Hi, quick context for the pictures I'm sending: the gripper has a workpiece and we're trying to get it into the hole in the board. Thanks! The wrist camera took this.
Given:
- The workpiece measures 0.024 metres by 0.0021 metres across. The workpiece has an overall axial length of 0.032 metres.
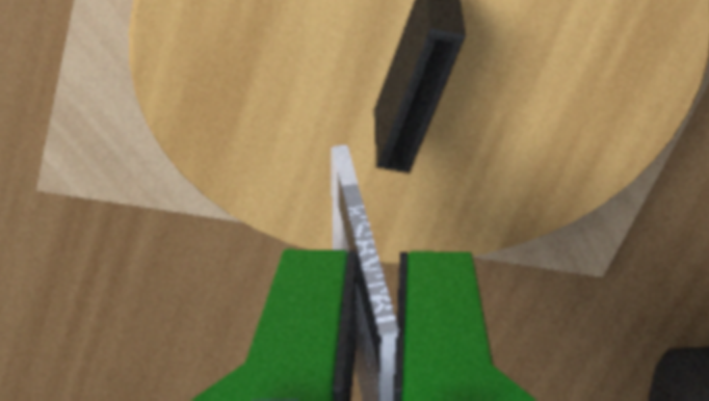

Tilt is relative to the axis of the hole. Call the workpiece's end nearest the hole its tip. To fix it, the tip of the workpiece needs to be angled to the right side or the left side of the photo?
It needs to be angled to the right side.

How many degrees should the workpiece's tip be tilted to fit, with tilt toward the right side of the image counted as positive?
10°

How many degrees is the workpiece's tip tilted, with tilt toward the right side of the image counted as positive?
-10°

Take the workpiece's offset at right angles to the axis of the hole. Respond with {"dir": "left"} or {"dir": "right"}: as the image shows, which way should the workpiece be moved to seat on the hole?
{"dir": "right"}

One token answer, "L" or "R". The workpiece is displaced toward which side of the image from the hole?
L

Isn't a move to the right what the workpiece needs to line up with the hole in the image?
Yes

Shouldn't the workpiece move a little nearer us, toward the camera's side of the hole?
Yes

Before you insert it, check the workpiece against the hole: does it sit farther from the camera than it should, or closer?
Farther

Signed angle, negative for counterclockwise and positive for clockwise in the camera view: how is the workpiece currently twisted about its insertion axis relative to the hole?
-15°

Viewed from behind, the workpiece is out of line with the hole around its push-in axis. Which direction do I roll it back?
Clockwise

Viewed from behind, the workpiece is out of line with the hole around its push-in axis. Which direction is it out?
Counterclockwise
